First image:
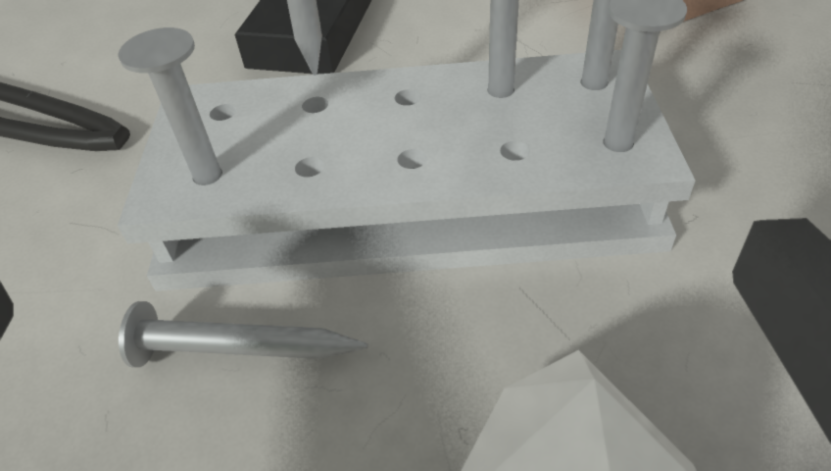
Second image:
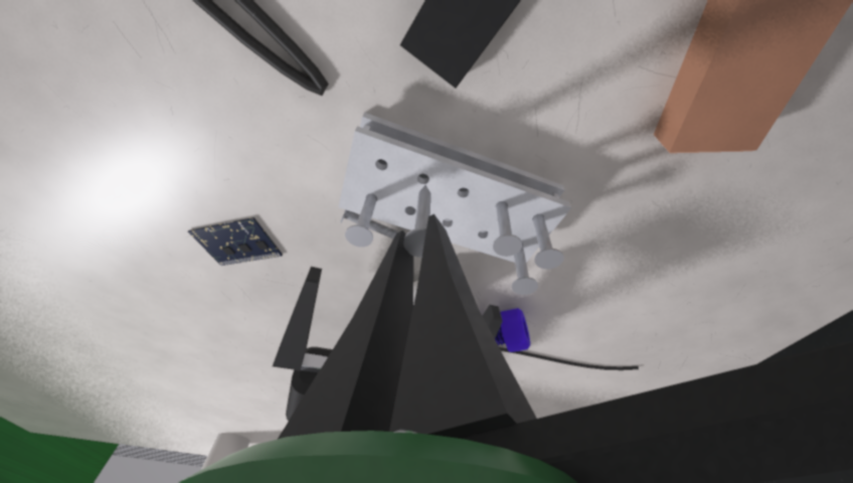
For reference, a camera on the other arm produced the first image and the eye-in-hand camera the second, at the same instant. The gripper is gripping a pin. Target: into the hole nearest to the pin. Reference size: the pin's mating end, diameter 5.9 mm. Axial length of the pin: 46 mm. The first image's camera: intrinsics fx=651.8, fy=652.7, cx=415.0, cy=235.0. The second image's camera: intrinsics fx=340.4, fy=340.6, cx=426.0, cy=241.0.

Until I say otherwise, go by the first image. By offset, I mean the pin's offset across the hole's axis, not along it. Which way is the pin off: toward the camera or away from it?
Away from the camera, 1 mm.
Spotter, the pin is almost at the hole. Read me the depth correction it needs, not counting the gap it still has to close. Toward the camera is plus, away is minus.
+1 mm
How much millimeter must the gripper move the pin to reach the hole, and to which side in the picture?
1 mm to the left
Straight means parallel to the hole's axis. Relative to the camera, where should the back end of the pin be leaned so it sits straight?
Toward the camera
